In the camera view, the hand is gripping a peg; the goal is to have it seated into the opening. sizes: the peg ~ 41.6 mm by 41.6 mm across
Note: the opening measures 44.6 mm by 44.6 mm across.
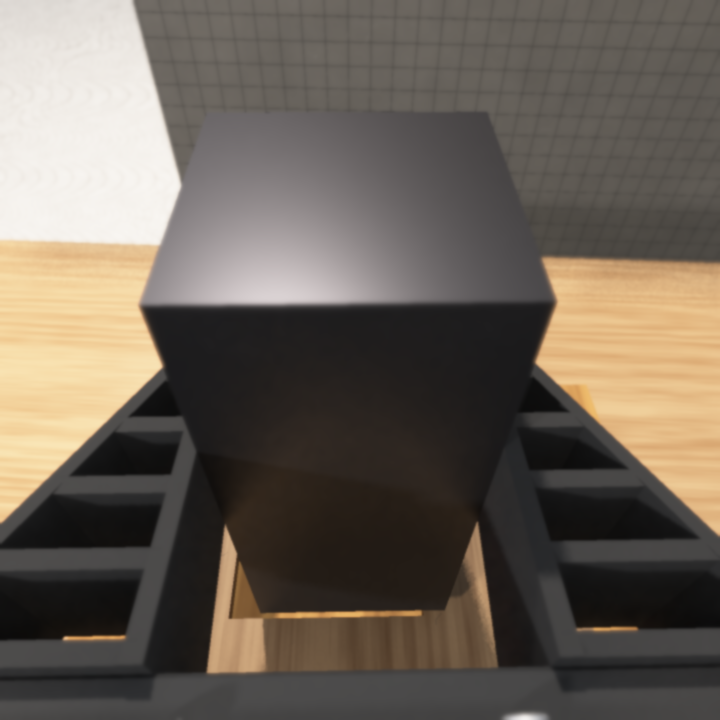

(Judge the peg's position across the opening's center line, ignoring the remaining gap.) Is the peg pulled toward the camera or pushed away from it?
pulled
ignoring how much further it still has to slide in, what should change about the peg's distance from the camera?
make it farther
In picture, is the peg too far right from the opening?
Yes
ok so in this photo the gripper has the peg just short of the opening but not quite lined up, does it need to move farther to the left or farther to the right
farther to the left
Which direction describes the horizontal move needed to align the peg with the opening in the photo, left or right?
Left
